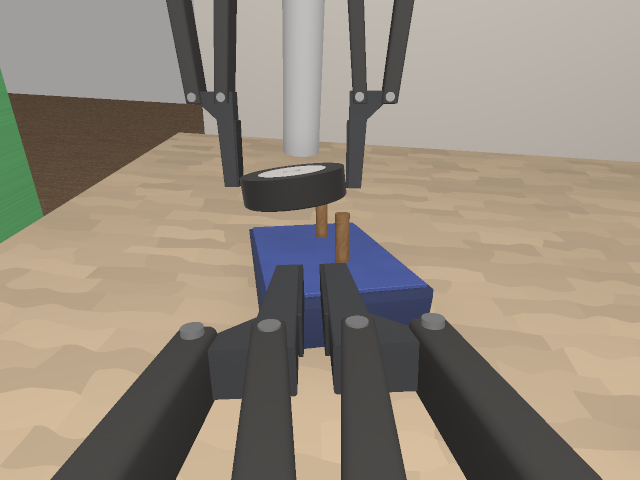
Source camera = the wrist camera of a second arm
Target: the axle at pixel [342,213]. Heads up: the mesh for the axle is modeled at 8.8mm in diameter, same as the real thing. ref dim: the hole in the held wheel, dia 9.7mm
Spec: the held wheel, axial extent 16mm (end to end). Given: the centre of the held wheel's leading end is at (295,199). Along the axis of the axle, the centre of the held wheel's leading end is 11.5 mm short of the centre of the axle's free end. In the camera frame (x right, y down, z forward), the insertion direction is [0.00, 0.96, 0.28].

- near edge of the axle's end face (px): (342,214)
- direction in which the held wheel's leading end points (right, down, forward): [0.11, 0.95, 0.29]
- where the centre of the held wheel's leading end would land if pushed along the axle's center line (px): (296,219)
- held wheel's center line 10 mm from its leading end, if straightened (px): (295,181)

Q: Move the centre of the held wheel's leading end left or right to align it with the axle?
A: right

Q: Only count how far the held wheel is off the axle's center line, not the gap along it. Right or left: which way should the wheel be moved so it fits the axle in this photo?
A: right

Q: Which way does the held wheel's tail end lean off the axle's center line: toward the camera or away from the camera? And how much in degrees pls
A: 1° toward

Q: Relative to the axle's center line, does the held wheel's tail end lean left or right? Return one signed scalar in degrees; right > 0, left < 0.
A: -7

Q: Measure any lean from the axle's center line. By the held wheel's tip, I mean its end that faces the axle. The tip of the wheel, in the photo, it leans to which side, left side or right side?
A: right

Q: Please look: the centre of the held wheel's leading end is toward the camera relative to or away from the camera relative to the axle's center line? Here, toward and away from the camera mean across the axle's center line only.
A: toward
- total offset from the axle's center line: 31.7 mm
